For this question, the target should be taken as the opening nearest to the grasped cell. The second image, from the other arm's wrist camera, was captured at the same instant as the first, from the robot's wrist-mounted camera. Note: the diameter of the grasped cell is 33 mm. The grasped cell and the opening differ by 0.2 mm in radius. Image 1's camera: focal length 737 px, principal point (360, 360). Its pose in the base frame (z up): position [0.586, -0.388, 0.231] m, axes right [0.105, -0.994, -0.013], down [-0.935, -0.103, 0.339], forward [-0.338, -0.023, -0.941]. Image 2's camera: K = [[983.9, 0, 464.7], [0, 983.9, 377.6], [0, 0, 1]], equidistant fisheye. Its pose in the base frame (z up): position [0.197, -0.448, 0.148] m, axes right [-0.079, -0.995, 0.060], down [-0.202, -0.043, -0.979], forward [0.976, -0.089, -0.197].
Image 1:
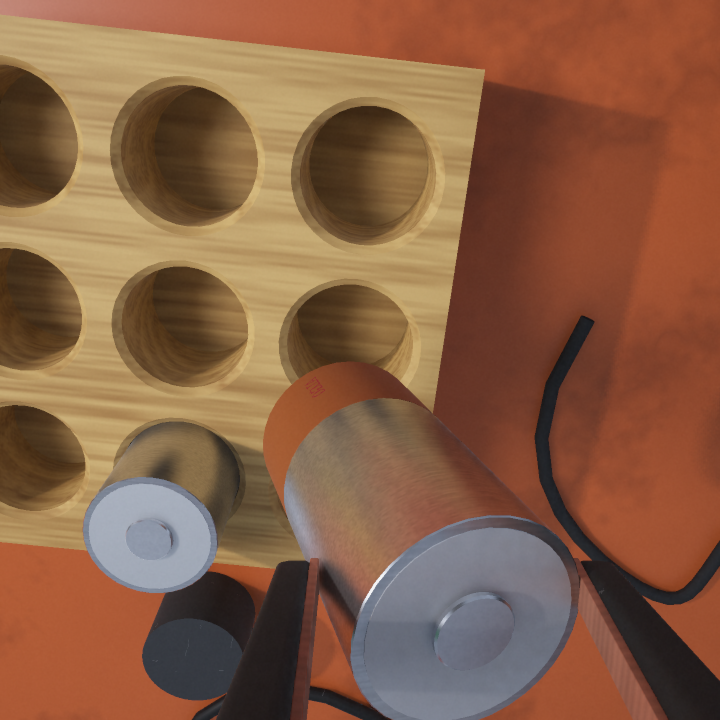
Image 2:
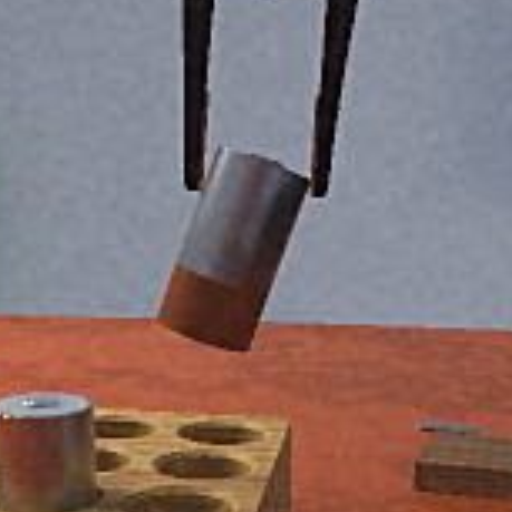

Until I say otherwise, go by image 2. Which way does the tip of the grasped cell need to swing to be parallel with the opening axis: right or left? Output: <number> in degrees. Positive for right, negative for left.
18.2
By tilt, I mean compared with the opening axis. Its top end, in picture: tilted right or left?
right
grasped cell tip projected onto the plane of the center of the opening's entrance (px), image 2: (202, 466)
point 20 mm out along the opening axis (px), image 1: (347, 375)
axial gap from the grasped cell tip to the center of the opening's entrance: 46 mm
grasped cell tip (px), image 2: (202, 334)
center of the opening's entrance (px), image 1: (349, 348)
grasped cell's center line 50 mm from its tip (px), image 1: (438, 579)
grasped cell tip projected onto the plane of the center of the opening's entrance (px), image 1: (348, 360)
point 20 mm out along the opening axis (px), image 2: (204, 407)
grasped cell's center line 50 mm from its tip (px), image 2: (253, 193)
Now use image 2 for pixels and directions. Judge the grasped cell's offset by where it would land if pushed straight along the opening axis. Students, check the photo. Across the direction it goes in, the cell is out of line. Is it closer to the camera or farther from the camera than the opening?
Closer
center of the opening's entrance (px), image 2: (204, 463)
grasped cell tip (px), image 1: (342, 436)
